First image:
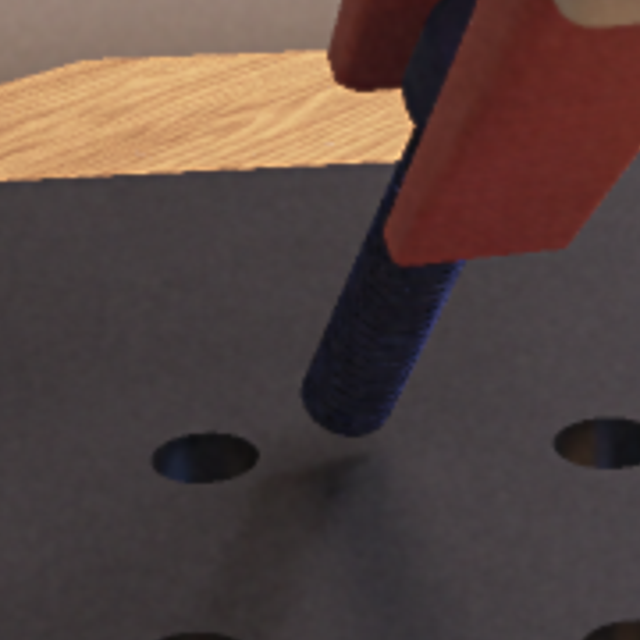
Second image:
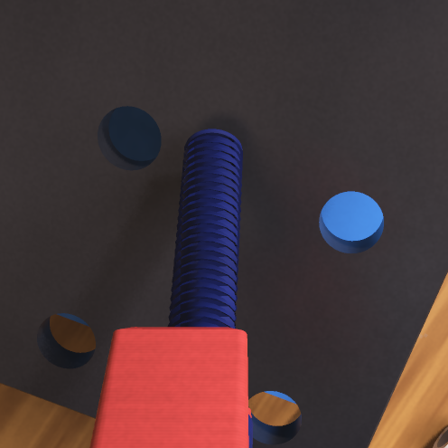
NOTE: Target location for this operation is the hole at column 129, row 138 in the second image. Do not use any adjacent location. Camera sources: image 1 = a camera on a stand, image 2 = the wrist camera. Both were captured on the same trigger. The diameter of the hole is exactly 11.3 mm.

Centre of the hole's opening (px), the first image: [204, 457]
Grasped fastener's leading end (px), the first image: [345, 399]
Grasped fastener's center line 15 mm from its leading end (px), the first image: [382, 320]
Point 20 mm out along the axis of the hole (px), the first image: [195, 283]
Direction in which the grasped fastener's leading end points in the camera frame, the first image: [-0.10, 0.46, 0.88]
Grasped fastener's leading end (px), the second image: [213, 148]
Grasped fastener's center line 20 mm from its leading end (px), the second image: [207, 241]
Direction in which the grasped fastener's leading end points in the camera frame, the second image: [0.00, -0.79, 0.62]
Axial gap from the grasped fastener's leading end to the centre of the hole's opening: 3.8 mm
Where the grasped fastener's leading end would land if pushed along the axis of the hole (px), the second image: [217, 143]
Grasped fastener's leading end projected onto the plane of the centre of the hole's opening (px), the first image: [346, 431]

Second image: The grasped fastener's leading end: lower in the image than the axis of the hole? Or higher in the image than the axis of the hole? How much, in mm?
Lower, 0.6 mm

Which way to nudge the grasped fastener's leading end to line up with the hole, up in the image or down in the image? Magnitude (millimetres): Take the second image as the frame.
Up, 0.6 mm

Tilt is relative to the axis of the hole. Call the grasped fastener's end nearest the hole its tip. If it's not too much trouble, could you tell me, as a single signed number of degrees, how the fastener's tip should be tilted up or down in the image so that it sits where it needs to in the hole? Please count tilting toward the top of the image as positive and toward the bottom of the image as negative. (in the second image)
-33.3°

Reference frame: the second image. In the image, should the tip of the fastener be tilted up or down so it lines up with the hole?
down

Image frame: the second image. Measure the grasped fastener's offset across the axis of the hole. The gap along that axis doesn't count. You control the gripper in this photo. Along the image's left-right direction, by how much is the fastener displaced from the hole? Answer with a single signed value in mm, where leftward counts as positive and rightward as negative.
-15.4 mm

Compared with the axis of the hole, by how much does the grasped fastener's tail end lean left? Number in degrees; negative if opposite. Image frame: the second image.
-4.4
